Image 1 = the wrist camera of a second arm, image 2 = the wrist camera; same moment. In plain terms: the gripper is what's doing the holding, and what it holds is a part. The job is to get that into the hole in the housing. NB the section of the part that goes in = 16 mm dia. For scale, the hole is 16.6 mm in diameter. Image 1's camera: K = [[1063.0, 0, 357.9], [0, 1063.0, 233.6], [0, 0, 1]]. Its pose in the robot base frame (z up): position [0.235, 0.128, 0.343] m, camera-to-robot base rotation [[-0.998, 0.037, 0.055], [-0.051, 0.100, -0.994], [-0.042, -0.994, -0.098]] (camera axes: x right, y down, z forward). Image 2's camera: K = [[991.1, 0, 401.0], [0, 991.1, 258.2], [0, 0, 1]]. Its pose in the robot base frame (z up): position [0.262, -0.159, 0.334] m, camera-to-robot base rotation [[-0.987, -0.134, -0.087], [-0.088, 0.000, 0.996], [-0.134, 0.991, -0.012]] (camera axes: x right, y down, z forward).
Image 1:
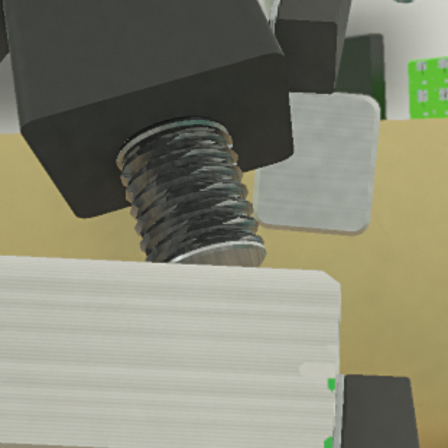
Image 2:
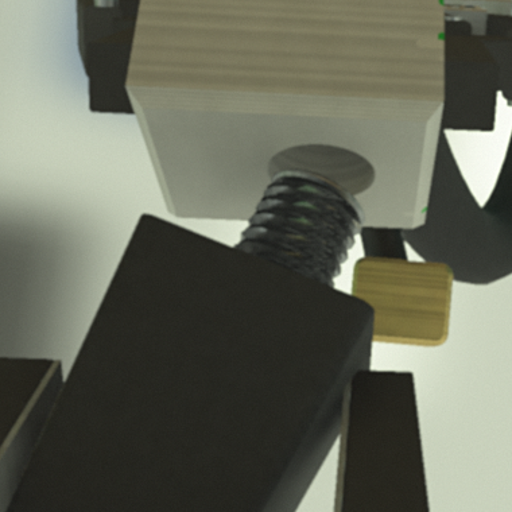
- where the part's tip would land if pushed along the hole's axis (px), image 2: (321, 172)
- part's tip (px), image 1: (210, 272)
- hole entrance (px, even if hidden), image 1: (207, 305)
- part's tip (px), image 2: (319, 198)
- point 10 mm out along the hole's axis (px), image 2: (317, 231)
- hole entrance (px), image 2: (321, 173)
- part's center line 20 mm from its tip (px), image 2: (261, 310)
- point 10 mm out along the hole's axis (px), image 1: (214, 232)
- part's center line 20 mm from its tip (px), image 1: (170, 139)
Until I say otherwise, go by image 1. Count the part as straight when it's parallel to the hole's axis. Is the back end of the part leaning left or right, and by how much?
Left, 21°
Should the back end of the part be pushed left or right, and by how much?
Right, 21°
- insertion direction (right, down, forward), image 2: [0.02, -0.90, 0.43]
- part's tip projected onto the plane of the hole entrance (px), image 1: (207, 305)
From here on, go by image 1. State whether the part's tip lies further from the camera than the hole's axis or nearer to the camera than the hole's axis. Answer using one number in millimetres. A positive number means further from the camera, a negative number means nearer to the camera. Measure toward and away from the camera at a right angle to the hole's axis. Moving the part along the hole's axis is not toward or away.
0.1
